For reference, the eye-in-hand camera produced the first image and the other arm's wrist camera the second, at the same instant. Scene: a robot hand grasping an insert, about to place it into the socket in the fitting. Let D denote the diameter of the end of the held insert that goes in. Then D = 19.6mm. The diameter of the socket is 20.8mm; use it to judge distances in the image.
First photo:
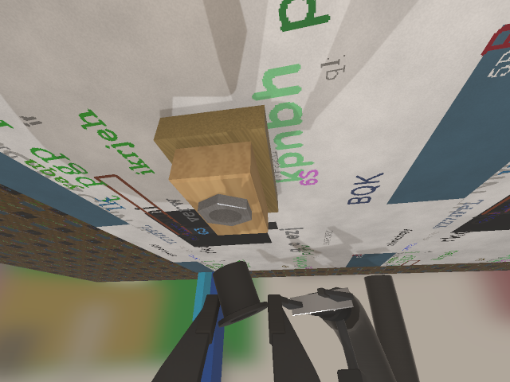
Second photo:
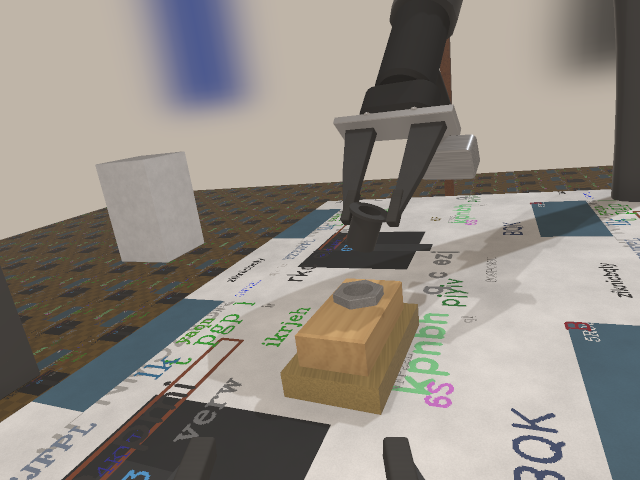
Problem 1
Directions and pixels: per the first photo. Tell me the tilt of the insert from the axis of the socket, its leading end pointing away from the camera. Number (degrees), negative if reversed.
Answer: 6
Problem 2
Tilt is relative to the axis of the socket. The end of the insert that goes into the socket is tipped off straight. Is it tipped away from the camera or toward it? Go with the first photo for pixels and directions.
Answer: away
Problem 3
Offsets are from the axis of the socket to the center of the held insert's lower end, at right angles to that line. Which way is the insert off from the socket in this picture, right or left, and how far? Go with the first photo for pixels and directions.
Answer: Right, 4.6 mm
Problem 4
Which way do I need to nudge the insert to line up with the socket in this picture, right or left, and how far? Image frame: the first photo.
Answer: Left, 4.6 mm
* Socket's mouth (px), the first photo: [225, 216]
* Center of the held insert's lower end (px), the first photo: [229, 269]
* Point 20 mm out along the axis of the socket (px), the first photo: [223, 247]
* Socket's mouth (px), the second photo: [357, 289]
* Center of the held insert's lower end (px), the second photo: [359, 245]
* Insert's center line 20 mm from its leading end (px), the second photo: [367, 217]
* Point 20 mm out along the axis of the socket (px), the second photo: [355, 262]
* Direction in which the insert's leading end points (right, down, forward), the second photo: [-0.21, 0.88, 0.43]
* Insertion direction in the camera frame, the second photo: [0.12, 0.95, 0.30]
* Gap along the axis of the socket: 32.2 mm
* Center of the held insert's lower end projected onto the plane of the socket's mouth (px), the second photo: [364, 290]
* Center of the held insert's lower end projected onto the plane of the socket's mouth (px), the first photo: [232, 216]
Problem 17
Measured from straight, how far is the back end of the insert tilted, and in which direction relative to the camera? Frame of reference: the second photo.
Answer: 8°, toward the camera
